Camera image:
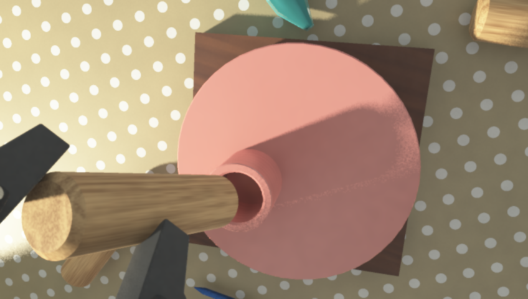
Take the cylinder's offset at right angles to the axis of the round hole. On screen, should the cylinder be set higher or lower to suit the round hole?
lower

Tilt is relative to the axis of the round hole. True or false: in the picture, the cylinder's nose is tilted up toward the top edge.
False

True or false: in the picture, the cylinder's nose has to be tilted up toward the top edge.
True

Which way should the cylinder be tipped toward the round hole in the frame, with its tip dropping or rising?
rising

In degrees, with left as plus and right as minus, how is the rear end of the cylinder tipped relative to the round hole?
+13°

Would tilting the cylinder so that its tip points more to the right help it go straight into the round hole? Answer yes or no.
no

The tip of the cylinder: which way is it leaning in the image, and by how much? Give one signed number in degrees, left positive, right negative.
-13°

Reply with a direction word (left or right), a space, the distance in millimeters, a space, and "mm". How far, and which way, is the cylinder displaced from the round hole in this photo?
left 3.9 mm
